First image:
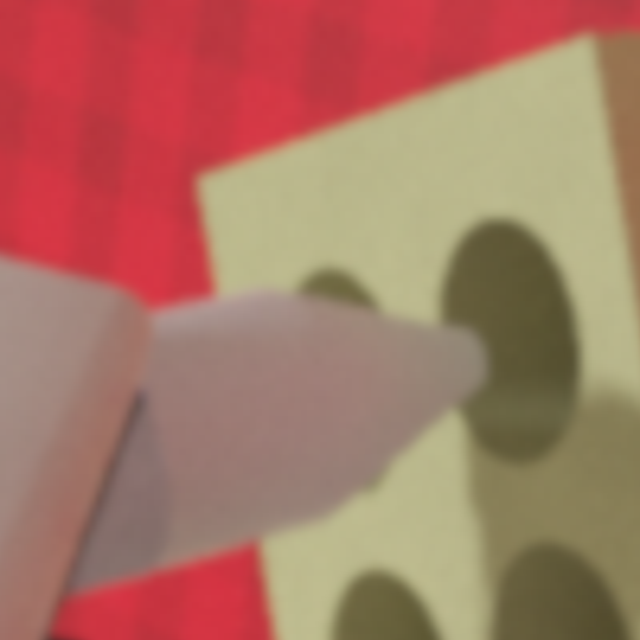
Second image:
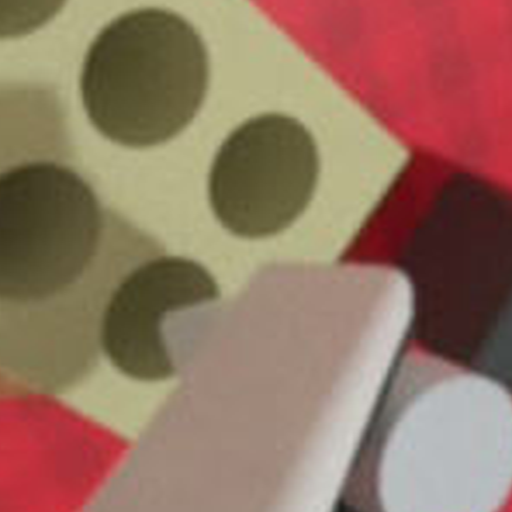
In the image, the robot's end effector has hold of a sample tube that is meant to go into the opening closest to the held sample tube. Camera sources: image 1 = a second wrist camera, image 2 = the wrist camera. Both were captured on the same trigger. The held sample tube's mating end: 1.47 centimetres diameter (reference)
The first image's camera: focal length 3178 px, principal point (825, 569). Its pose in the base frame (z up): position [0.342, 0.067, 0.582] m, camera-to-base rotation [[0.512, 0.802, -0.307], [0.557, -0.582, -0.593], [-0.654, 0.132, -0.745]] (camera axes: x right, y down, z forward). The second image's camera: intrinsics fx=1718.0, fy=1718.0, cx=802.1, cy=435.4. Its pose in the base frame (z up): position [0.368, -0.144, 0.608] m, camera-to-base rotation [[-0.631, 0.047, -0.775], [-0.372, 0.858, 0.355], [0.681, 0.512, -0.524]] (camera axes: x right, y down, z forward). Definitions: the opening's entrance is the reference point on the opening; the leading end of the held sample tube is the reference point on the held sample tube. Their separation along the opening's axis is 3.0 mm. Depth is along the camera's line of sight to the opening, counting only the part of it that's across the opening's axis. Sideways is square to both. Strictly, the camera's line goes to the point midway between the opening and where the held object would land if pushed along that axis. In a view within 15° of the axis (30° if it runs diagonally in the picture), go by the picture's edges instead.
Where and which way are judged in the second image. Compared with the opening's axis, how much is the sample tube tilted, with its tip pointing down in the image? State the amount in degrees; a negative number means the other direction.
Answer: 3
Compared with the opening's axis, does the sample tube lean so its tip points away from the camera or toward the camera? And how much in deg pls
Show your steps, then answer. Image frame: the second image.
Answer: Tip at (174, 325)
50 mm back along its center line: (442, 456)
If it were straight, that would be at (459, 499)
The difference has a component of 34.9 px toward the camera
At about 6.39 px/mm, that's 34.9 / 6.39 = 5.5 mm
Its rear end leans asin(5.5 / 50) = 6° that way, so its tip points away from the camera
Answer: Away, 6°
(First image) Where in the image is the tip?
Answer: (470, 358)
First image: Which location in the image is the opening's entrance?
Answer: (507, 341)
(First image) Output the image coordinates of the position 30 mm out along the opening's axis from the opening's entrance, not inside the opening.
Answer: (79, 394)
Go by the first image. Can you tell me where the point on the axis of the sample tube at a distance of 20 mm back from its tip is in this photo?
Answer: (189, 432)
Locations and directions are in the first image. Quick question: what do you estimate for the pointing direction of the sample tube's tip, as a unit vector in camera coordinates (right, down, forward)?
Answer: [0.77, -0.26, 0.59]
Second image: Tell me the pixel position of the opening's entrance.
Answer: (163, 319)
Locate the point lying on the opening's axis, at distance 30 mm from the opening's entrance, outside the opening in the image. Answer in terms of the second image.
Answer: (323, 416)
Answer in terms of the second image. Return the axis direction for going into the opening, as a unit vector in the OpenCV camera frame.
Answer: [-0.77, -0.39, 0.51]
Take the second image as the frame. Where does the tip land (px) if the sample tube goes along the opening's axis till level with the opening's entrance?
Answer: (159, 316)
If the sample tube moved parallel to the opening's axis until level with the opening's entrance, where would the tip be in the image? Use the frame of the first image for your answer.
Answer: (509, 353)
